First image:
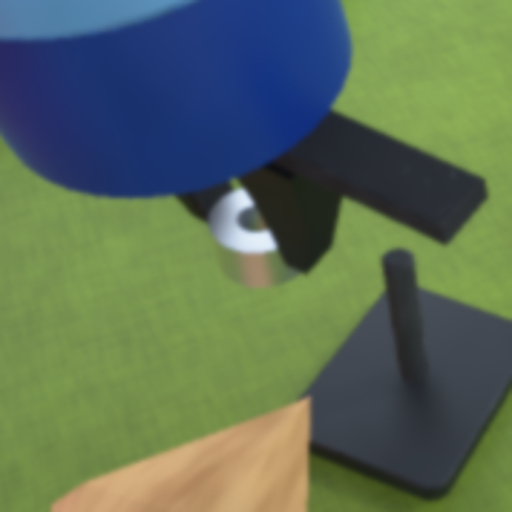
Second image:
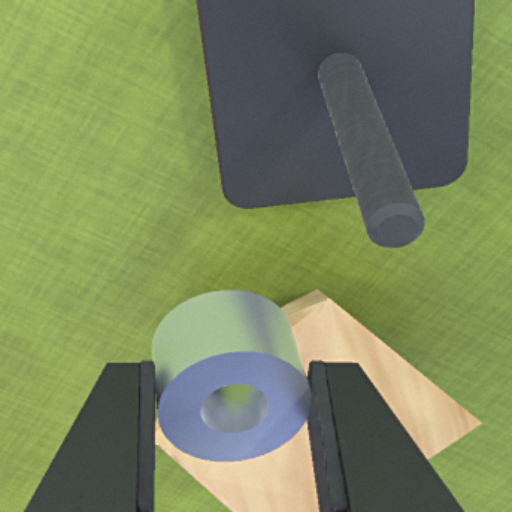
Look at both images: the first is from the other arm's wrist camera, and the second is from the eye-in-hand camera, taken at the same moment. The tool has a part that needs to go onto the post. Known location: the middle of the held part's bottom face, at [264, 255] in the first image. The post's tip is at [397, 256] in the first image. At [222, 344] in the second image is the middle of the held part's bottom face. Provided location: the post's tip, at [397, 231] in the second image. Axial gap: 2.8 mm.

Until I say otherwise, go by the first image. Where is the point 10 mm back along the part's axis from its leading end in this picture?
[259, 225]
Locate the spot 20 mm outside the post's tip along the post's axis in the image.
[388, 195]
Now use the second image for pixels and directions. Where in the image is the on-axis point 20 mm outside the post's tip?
[436, 336]
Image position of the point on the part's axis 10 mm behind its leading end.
[232, 395]
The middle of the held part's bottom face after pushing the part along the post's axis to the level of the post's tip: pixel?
[221, 330]
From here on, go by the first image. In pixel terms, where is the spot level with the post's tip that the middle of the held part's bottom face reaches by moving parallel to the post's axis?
[266, 263]
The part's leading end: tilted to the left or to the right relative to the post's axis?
Left
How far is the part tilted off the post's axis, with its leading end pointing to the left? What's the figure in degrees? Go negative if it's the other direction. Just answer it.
5
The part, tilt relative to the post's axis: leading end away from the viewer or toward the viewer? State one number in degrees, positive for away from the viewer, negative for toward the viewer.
2
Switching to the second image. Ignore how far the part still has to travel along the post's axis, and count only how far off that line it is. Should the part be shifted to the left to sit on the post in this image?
No
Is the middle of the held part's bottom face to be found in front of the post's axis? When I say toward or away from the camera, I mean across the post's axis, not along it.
No
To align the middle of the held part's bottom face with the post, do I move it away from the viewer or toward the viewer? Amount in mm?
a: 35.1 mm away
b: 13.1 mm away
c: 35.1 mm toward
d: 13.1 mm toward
d
